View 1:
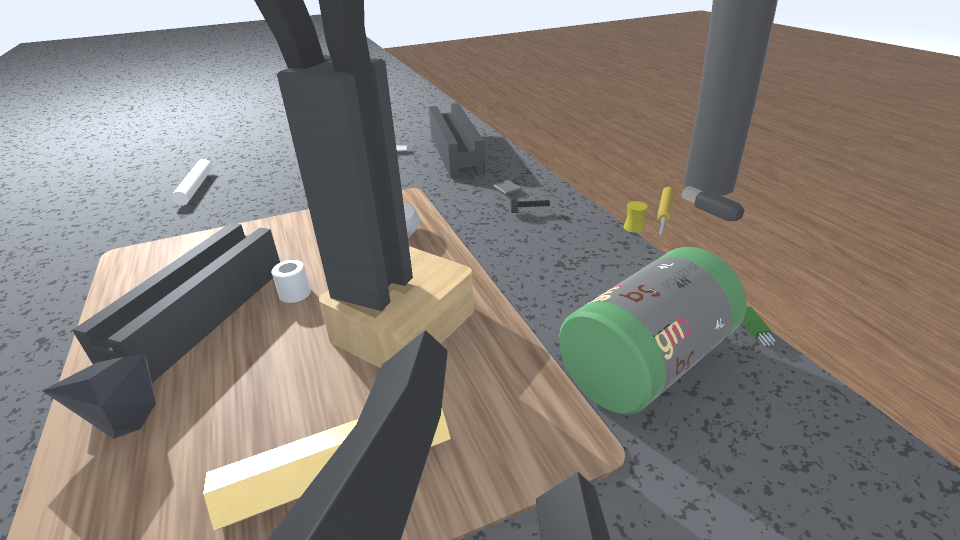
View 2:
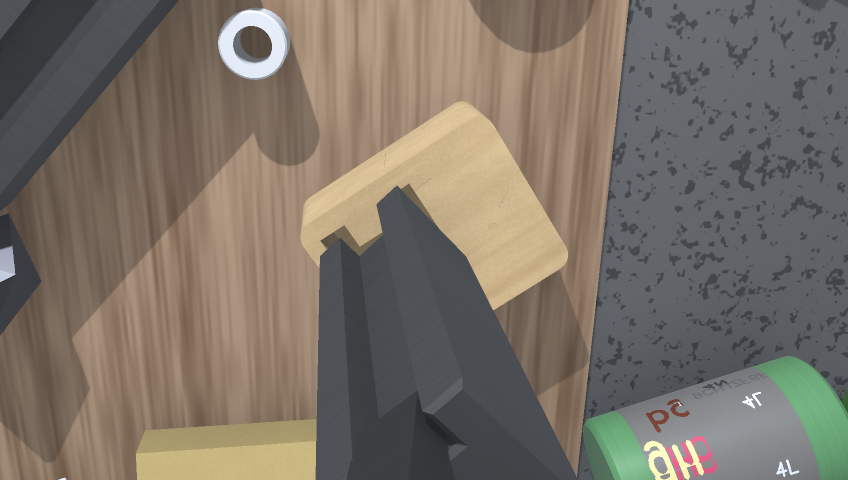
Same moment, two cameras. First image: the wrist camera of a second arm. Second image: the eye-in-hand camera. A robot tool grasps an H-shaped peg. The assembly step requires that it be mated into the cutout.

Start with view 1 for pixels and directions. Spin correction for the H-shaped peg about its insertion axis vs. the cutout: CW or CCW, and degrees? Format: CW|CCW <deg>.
CW 10

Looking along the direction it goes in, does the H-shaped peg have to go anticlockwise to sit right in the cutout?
No

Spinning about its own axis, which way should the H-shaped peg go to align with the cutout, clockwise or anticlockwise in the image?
It should go clockwise.
